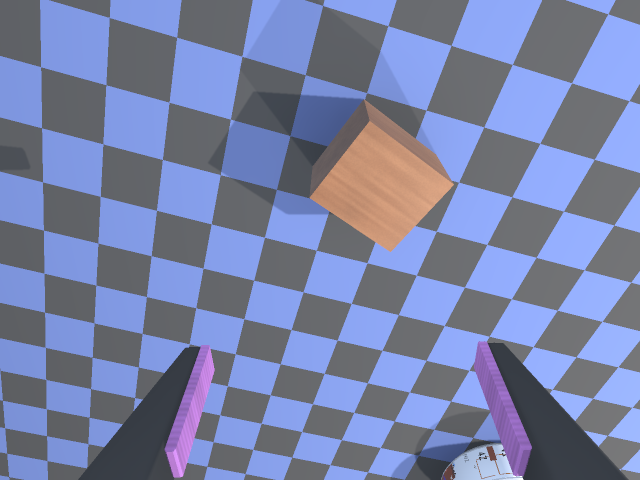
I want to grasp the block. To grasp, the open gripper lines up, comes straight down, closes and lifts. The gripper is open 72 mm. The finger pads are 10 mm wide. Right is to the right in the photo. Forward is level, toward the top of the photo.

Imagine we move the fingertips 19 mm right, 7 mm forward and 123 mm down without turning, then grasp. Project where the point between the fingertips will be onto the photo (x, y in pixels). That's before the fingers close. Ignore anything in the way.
(376, 170)

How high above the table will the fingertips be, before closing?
14 mm

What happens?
It's held firmly, and lifts cleanly.

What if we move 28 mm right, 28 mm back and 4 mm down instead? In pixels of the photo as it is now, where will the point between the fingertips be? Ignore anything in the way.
(429, 417)

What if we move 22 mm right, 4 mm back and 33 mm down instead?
(406, 298)

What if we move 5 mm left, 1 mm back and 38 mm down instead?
(324, 280)

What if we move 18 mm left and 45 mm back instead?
(282, 460)

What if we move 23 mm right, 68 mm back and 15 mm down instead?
(398, 466)

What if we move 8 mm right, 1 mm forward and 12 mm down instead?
(368, 324)

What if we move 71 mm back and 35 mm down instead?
(336, 425)
